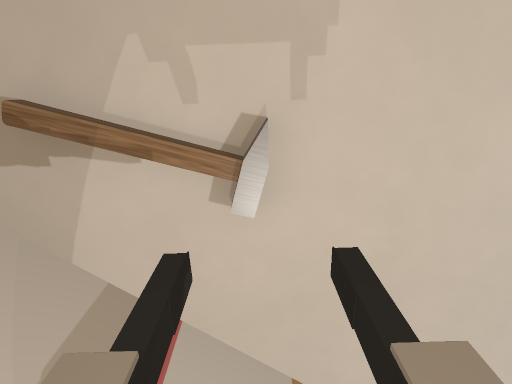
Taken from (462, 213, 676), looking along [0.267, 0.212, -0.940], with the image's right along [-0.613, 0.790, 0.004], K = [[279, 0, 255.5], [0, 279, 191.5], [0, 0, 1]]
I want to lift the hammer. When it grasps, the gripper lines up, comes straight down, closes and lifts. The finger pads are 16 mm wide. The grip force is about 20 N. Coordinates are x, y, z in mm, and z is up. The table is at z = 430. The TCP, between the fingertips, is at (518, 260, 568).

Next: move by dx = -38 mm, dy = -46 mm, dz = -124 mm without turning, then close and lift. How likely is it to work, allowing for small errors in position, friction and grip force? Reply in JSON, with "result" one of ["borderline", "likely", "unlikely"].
{"result": "borderline"}

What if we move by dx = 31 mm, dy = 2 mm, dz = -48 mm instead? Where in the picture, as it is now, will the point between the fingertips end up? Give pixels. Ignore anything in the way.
(232, 254)

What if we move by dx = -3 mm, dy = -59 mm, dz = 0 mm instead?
(152, 183)
